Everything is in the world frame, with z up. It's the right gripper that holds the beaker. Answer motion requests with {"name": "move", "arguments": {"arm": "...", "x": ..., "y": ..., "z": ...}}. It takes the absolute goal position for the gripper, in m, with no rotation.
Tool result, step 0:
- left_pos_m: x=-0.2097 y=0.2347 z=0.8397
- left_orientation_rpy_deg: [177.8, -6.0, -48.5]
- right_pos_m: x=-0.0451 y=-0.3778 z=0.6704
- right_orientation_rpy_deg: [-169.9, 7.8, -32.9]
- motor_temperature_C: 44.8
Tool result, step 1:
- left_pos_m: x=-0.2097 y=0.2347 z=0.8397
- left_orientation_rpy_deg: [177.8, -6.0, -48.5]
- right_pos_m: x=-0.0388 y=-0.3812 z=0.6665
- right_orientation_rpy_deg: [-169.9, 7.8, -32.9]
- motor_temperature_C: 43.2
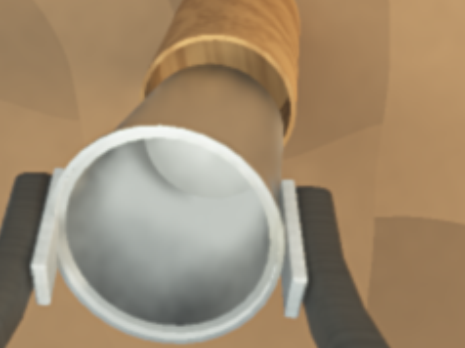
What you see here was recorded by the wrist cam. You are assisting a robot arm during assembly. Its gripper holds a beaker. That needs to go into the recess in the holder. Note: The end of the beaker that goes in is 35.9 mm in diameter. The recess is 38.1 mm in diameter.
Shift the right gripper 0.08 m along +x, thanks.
{"name": "move", "arguments": {"arm": "right", "x": 0.0412, "y": -0.3812, "z": 0.6665}}
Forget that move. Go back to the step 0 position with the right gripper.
{"name": "move", "arguments": {"arm": "right", "x": -0.0451, "y": -0.3778, "z": 0.6704}}
